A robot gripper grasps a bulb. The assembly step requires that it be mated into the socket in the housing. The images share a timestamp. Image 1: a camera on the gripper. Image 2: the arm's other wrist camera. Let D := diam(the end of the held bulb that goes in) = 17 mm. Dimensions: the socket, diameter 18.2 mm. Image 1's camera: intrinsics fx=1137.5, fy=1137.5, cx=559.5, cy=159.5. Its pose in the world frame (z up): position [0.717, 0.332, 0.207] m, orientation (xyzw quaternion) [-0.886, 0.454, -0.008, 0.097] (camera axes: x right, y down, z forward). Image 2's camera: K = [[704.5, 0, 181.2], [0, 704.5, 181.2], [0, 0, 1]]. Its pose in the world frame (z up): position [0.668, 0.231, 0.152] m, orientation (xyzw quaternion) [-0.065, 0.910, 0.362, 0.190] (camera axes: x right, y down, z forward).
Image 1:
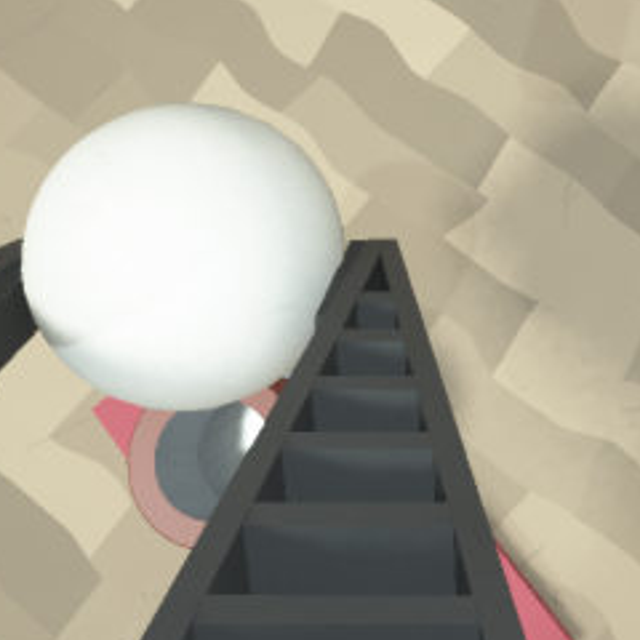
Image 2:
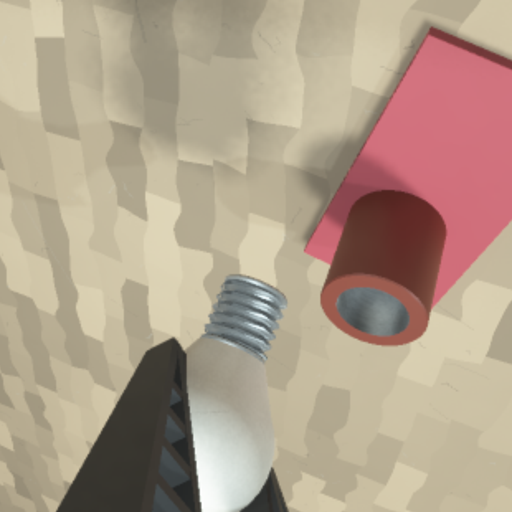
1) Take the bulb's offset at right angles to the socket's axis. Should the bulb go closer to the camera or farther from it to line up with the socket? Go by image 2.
Farther
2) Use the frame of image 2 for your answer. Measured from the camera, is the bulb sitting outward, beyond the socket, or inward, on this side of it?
Inward
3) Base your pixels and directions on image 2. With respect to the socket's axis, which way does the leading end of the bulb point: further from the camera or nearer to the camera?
Nearer
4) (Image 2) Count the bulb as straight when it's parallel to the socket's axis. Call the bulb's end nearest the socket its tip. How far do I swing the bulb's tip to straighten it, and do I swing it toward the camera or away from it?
20°, away from the camera
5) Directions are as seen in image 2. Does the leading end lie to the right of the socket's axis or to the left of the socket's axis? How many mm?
Left, 28 mm
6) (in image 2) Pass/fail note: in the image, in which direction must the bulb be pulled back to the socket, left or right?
Right
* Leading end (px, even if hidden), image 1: (351, 340)
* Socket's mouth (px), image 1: (213, 458)
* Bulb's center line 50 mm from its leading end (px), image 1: (118, 216)
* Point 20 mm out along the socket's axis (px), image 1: (156, 469)
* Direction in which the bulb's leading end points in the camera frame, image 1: [0.33, 0.39, 0.86]
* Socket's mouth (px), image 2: (372, 312)
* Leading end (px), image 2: (256, 288)
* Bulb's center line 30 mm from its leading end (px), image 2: (210, 406)
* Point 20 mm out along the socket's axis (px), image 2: (354, 377)
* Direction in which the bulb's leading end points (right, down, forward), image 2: [0.39, -0.84, 0.38]
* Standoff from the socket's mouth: 11 mm
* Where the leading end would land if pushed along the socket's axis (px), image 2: (270, 258)
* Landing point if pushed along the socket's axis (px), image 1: (369, 342)
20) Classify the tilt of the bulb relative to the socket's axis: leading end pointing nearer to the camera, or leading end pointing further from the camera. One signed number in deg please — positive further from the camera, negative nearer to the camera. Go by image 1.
-14
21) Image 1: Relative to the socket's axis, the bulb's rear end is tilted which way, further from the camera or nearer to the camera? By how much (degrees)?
Further, 14°
